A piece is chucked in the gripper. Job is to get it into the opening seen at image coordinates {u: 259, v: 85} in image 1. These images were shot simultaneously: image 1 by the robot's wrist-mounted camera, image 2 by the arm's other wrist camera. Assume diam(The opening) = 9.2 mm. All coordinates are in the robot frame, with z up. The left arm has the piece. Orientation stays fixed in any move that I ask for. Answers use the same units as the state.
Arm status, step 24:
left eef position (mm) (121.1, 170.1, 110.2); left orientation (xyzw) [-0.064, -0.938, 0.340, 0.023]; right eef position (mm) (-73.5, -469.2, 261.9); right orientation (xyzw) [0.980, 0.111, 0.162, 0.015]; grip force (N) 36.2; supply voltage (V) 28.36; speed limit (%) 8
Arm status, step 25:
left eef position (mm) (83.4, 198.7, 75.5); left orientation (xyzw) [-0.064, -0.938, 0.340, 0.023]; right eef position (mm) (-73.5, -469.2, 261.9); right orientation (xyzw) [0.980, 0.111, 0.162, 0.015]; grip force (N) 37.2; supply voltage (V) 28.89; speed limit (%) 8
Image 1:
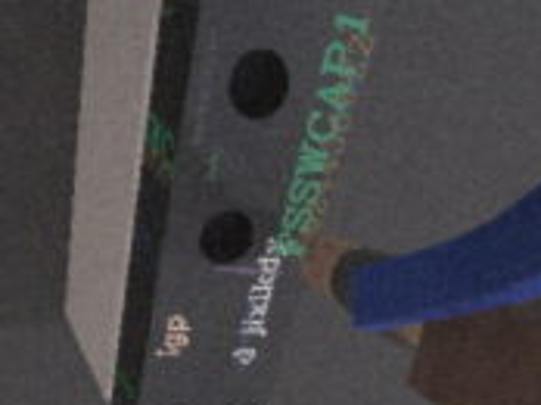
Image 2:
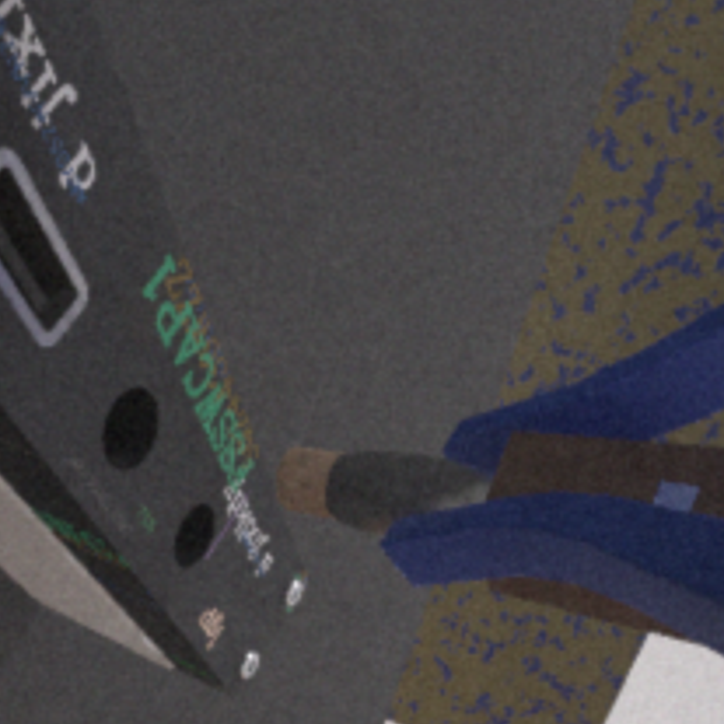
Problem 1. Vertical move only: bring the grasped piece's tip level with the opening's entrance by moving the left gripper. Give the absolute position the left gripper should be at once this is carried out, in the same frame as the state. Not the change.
(83.4, 198.7, 67.4)
